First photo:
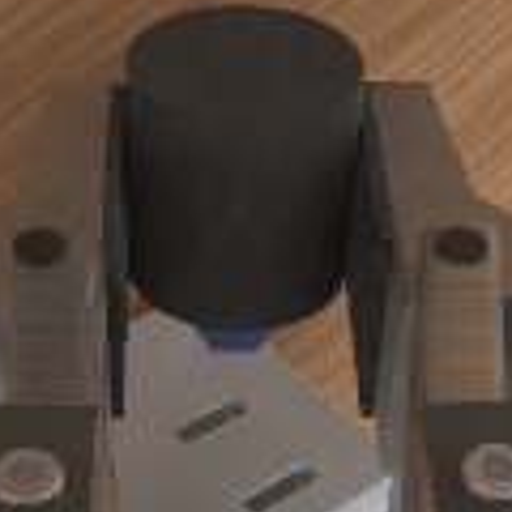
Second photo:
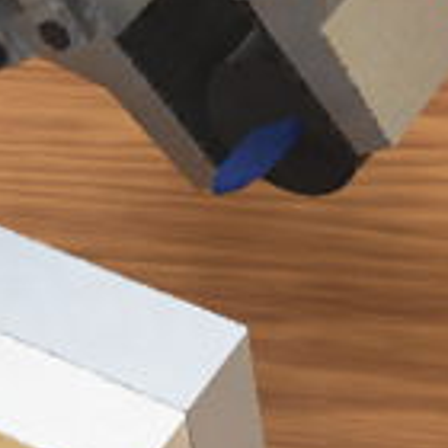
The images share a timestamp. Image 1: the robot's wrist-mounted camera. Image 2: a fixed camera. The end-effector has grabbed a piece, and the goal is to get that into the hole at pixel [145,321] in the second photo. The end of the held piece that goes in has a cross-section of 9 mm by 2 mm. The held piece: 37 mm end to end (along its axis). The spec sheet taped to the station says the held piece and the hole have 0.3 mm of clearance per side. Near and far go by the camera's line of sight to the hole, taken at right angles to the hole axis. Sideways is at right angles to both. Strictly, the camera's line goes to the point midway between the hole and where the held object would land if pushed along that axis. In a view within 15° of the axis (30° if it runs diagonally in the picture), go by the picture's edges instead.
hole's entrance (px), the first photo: [278, 488]
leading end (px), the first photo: [233, 347]
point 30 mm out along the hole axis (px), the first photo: [290, 313]
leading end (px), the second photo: [226, 189]
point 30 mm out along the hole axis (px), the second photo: [280, 150]
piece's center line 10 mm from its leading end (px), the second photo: [270, 139]
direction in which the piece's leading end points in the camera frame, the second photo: [-0.52, 0.62, -0.58]
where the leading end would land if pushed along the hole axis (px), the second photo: [115, 327]
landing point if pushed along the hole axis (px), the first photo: [228, 486]

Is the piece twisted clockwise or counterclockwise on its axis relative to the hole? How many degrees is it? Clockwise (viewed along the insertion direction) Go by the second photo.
37 deg clockwise

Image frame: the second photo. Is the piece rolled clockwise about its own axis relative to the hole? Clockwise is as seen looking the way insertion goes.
yes

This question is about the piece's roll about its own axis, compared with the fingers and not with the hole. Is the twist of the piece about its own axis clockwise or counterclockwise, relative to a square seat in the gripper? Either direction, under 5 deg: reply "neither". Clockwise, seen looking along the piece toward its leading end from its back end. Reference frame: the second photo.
neither

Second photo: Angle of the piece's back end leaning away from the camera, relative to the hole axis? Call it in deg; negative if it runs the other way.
+1

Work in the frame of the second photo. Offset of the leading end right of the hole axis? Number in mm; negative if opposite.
-2.2

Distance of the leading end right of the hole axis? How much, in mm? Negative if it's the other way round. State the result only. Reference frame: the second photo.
-2.2

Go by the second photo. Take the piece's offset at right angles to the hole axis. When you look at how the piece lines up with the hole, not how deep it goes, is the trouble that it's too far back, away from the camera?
Yes

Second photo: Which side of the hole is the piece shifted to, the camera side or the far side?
The far side, 5.6 mm.

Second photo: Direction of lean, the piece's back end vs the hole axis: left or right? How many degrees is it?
3 deg right

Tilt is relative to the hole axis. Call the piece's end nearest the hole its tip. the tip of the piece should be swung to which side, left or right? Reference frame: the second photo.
right

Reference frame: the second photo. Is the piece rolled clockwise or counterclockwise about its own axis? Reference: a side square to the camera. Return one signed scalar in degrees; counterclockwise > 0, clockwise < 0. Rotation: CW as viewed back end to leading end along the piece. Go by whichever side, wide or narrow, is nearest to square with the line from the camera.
+21

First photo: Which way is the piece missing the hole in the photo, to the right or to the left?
It's missing it to the left.

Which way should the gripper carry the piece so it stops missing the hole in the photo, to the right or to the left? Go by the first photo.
It should carry it to the right.
